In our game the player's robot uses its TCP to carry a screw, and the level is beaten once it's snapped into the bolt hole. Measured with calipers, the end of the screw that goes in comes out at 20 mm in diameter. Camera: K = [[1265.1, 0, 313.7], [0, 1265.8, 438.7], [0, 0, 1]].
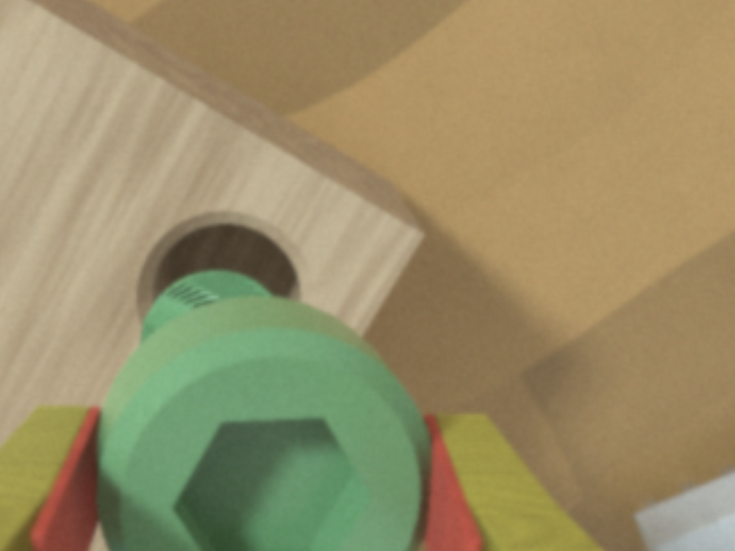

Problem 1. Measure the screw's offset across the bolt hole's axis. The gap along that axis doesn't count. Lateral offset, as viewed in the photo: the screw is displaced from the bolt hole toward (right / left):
Left
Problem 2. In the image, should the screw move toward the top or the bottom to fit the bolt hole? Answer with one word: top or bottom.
top
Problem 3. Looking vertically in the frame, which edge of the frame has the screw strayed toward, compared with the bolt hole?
The bottom edge
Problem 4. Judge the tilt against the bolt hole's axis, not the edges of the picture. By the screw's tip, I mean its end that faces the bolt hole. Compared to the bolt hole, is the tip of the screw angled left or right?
Left.
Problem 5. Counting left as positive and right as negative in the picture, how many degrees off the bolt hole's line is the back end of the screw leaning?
-8°
